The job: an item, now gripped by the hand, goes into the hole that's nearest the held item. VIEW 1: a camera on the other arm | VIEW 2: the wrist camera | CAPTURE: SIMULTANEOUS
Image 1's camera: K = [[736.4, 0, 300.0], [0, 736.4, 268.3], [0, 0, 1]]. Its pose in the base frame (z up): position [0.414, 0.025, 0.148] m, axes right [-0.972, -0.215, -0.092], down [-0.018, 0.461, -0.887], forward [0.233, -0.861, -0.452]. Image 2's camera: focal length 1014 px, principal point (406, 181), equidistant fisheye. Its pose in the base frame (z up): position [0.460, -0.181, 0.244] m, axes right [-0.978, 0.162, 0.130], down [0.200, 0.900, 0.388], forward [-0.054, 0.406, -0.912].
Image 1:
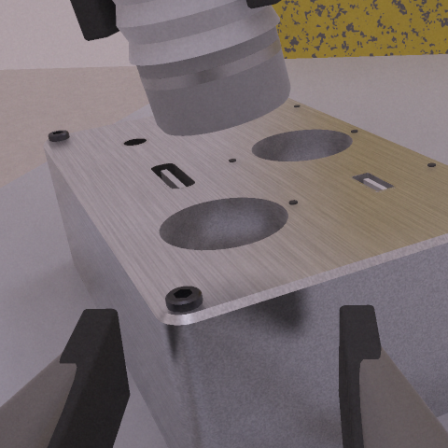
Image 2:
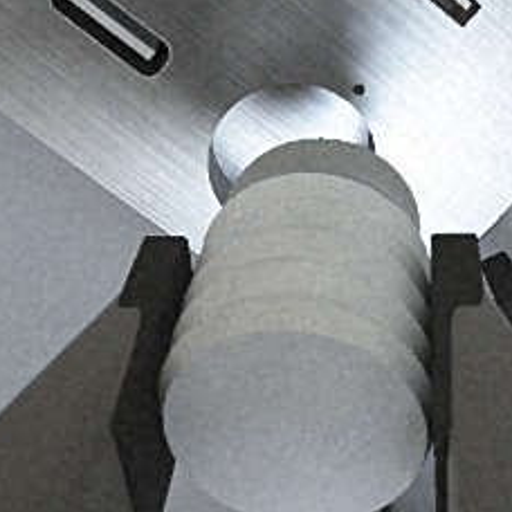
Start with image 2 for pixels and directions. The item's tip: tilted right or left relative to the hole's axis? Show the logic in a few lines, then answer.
Tip at (323, 221)
30 mm back along its center line: (306, 345)
If it were straight, that would be at (337, 327)
The difference has a component of 32.6 px left
At about 8.31 px/mm, that's 32.6 / 8.31 = 3.9 mm
Its rear end leans asin(3.9 / 30) = 7° that way, so its tip points right
Final answer: right
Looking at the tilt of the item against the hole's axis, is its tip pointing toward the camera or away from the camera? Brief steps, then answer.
Tip at (323, 221)
30 mm back along its center line: (306, 345)
If it were straight, that would be at (337, 327)
The difference has a component of 15.5 px away from the camera
At about 7.05 px/mm, that's 15.5 / 7.05 = 2.2 mm
Its rear end leans asin(2.2 / 30) = 4° that way, so its tip points toward the camera
Final answer: toward
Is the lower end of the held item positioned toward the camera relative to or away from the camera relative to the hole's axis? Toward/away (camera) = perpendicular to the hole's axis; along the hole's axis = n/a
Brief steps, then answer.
Image 2: tip at (323, 221), hole at (292, 164)
Image 1: tip at (225, 110), hole at (223, 221)
Let g be the gap along the axis, d the offset away from image 2's camera, and s the offset to the right in image 2
s ≈ 3.9 mm
In image 2 it looks 8.6 mm out along the axis: 0.37 g + 0.93 d - 0.03 s = 8.6
In image 1 it looks 22.7 mm out along the axis: 0.92 g - 0.34 d - 0.18 s = 22.7
Solving: g = 25.2 mm, d = -0.7 mm
Final answer: toward
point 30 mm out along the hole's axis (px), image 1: (203, 87)
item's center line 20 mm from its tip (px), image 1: (196, 11)
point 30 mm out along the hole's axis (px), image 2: (298, 243)
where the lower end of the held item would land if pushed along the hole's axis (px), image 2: (314, 158)
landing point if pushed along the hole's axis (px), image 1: (241, 221)
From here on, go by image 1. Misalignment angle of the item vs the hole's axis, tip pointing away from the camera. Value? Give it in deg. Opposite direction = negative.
0
